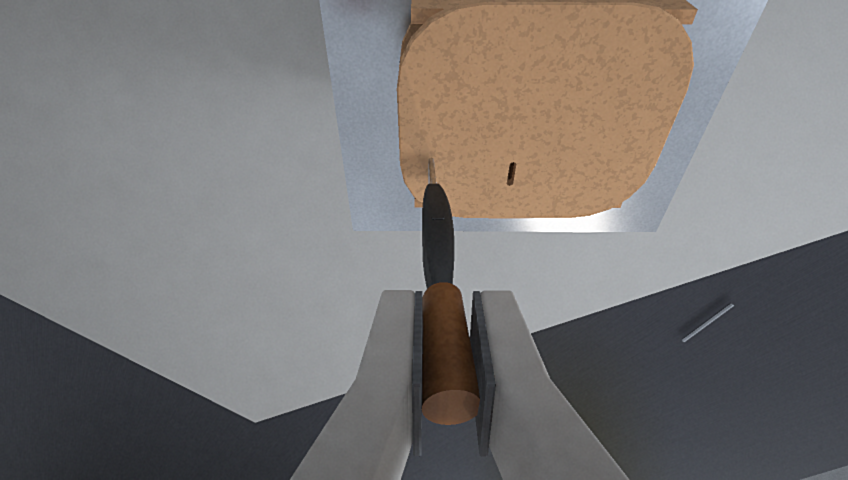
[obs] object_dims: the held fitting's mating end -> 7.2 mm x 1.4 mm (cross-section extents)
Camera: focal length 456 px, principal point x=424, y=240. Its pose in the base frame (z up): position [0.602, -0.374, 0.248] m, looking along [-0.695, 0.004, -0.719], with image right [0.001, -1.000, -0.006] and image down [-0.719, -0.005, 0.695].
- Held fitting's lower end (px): x=431, y=168
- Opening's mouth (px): x=511, y=174
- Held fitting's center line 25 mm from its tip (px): x=436, y=235
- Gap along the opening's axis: 0.6 mm
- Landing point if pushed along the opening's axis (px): x=431, y=167
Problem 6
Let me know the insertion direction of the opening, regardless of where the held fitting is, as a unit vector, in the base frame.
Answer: [0.00, 0.00, -1.00]
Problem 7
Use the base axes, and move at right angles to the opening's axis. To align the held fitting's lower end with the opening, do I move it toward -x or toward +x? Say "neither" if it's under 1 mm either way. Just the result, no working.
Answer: -x
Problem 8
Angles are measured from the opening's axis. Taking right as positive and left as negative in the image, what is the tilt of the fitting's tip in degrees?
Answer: -2.6°
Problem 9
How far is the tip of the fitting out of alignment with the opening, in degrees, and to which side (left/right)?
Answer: 2.6 degrees, left
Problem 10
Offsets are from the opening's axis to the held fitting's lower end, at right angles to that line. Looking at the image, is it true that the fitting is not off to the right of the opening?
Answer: Yes
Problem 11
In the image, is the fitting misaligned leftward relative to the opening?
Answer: Yes
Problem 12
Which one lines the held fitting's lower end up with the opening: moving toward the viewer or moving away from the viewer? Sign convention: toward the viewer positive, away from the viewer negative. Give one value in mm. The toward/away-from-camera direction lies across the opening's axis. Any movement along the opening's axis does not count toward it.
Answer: -5.5
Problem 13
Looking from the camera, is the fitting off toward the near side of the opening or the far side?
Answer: Near side
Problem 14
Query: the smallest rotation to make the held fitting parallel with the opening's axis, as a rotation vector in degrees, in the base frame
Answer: [-3, 0, 0]
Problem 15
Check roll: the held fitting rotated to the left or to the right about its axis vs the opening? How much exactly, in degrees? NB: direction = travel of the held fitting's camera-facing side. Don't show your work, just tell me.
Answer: 0.0°
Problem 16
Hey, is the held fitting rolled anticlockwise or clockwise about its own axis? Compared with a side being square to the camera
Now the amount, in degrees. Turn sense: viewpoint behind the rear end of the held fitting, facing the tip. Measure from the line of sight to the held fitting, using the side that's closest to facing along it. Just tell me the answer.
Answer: 4.7° clockwise
